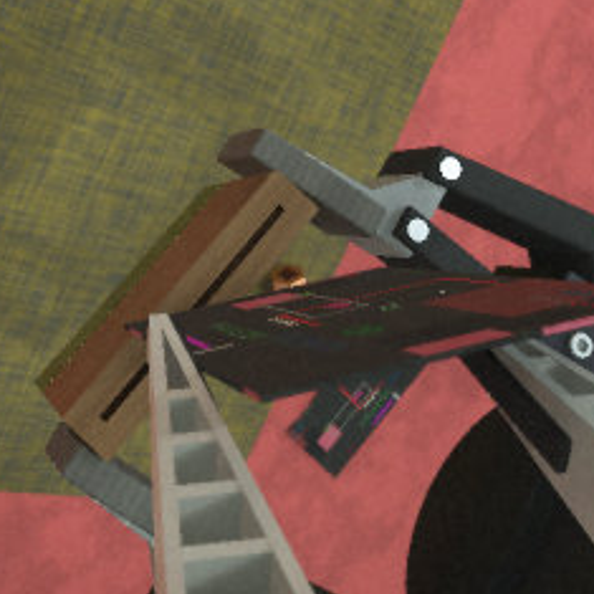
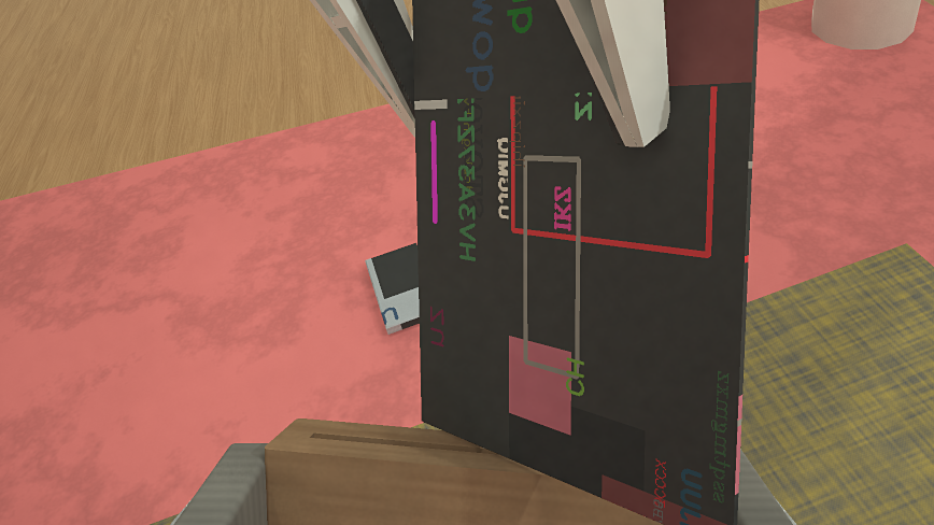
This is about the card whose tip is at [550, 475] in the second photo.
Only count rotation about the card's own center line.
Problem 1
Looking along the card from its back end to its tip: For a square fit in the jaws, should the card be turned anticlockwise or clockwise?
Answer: clockwise
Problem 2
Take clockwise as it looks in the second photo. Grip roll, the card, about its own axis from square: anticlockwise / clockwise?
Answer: anticlockwise
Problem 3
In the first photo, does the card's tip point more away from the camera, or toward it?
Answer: away
